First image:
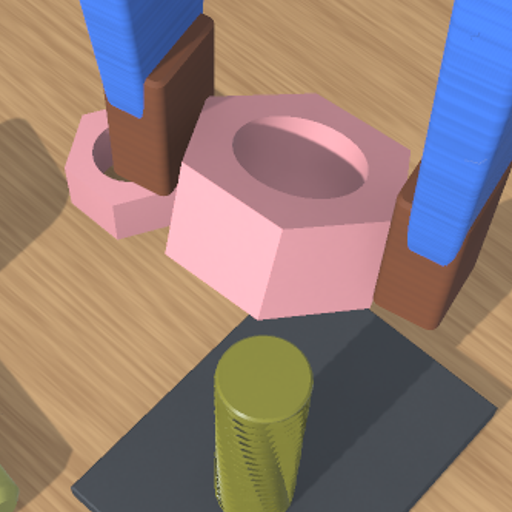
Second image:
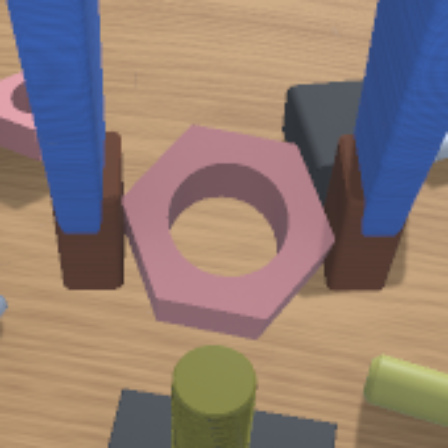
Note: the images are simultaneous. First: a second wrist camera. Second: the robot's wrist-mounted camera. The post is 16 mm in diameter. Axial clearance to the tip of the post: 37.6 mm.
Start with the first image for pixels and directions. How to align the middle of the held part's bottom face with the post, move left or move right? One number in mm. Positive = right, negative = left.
0.1
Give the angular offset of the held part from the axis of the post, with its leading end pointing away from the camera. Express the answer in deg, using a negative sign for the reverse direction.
-20
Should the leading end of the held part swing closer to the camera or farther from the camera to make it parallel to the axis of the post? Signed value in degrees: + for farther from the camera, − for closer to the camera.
20
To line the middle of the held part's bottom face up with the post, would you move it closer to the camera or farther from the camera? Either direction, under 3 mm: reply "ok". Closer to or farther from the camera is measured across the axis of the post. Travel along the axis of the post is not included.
ok
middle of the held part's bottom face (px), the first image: (275, 246)
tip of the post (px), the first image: (264, 376)
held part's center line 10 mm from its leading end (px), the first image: (293, 181)
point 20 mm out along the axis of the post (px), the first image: (270, 314)
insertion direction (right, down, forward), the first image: [0.00, 0.41, 0.91]
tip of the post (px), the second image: (214, 379)
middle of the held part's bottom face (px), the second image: (222, 248)
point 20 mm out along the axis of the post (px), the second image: (218, 316)
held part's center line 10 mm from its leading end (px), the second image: (226, 227)
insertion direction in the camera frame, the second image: [0.02, 0.48, 0.88]
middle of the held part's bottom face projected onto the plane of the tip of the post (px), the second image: (214, 378)
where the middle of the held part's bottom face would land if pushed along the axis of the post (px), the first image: (264, 377)
